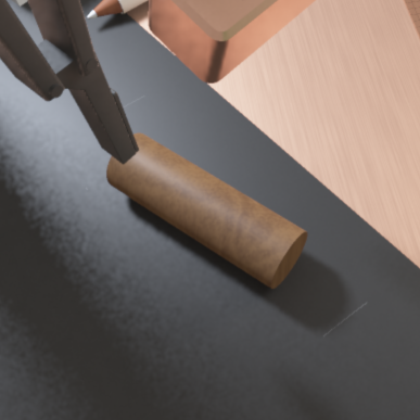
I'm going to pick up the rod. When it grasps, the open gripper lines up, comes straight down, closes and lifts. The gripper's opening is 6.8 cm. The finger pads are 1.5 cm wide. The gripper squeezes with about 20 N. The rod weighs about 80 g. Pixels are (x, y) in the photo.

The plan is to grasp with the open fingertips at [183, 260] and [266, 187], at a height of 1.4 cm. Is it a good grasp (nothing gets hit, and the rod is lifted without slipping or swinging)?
Yes.
